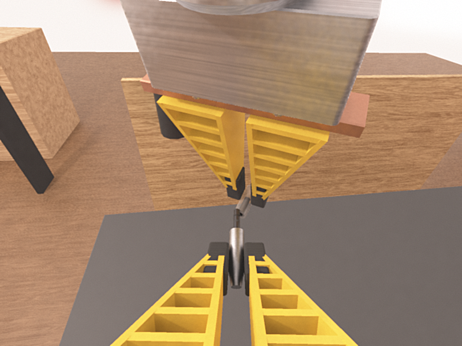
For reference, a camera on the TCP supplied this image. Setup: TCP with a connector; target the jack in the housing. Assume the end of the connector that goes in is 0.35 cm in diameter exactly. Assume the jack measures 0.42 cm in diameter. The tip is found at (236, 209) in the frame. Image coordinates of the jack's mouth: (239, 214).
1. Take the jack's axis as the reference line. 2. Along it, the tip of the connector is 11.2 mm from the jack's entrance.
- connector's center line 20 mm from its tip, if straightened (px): (221, 238)
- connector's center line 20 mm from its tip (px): (236, 241)
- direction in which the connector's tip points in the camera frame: [0.02, -0.73, 0.69]
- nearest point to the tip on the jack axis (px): (233, 227)

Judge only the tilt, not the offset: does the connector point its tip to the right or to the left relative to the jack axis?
left

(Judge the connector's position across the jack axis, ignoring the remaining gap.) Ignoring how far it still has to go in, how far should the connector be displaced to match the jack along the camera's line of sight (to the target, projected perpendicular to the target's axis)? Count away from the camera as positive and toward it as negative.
+19.8 mm

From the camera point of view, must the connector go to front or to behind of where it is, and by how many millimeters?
To behind, 19.8 mm
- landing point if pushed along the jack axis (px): (244, 195)
